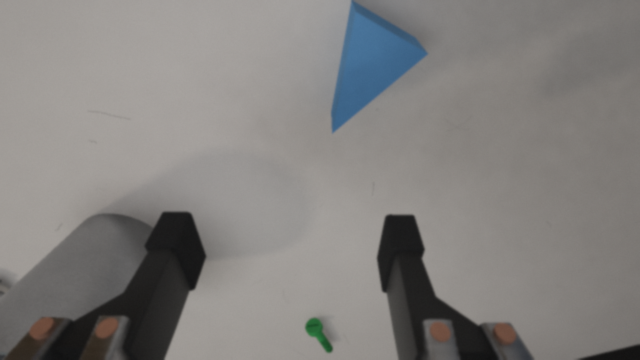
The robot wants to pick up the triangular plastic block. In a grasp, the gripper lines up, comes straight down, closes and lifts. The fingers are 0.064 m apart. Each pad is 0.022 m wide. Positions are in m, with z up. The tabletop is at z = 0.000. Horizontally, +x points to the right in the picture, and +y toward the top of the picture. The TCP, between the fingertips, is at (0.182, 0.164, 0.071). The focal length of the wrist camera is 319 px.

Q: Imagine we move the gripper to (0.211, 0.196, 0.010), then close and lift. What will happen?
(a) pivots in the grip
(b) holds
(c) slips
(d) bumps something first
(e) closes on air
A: b

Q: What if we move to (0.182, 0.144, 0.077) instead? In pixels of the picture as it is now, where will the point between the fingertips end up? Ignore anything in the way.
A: (292, 283)

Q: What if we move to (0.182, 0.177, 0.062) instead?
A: (290, 192)
